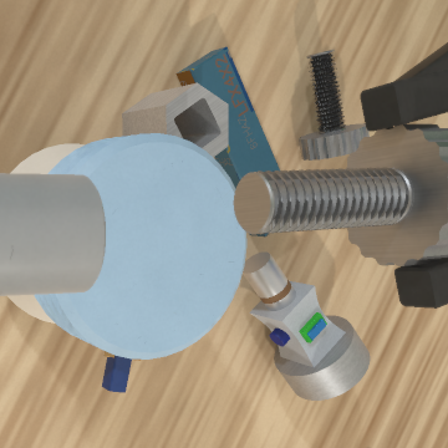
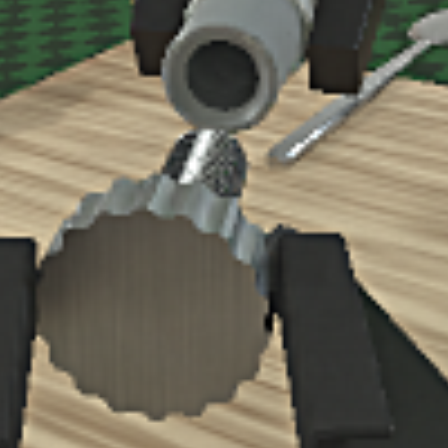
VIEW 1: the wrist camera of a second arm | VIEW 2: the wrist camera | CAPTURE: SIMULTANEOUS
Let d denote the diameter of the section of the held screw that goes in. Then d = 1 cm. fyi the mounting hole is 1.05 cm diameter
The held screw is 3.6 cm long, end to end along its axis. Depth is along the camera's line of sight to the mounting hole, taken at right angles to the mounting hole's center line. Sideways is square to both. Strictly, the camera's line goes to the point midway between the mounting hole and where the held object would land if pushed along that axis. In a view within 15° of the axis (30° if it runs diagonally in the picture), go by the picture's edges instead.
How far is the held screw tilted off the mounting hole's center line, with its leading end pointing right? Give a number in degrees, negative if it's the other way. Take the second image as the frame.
-3
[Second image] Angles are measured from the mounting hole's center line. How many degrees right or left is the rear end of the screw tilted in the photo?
3° right.
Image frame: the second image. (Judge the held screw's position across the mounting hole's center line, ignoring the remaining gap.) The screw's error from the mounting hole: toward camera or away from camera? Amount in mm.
Toward camera, 2.0 mm.
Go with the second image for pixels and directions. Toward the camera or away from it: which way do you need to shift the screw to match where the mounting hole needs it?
Away
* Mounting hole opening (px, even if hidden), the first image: (82, 233)
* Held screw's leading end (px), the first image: (251, 203)
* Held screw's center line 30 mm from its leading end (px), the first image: (396, 196)
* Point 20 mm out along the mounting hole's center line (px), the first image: (203, 232)
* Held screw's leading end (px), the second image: (208, 163)
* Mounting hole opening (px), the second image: (219, 80)
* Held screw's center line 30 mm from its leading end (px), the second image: (162, 285)
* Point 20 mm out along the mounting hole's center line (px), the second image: (188, 134)
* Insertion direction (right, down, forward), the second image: [0.19, -0.37, 0.91]
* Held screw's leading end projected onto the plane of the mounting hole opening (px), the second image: (250, 81)
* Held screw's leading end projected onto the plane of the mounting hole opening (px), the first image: (82, 202)
